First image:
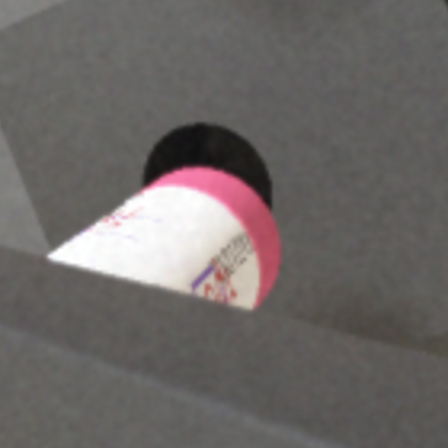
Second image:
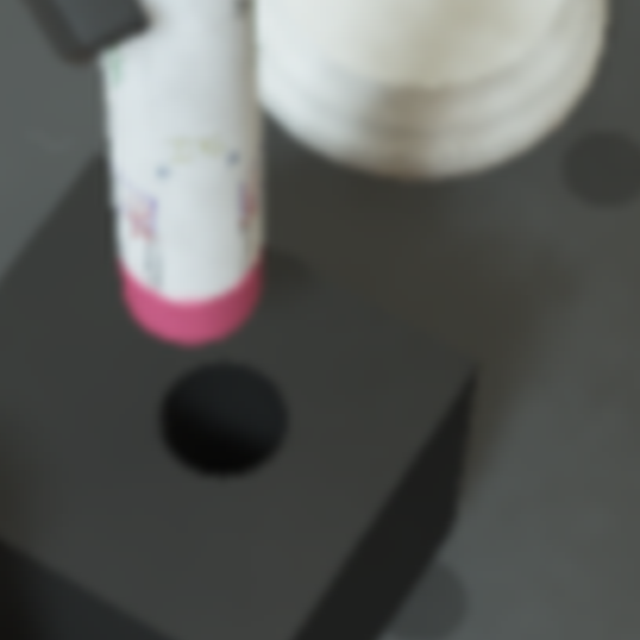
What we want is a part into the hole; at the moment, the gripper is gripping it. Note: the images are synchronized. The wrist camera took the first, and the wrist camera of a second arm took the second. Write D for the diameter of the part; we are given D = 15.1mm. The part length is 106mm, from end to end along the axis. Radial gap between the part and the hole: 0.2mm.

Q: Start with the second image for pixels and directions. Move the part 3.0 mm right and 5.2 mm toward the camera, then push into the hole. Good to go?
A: Yes. It's already straight, so go ahead.
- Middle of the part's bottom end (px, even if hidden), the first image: (206, 241)
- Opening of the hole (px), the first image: (206, 188)
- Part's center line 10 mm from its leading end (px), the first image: (179, 266)
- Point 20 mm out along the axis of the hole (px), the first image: (157, 227)
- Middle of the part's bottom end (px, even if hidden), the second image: (192, 286)
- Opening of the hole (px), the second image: (223, 419)
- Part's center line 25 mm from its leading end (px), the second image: (186, 166)
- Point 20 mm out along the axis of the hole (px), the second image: (221, 338)
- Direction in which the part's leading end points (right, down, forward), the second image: [0.01, 0.38, 0.92]
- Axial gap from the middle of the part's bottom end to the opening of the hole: 22.9 mm
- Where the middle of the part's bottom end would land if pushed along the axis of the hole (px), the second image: (197, 381)
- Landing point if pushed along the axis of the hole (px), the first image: (257, 194)
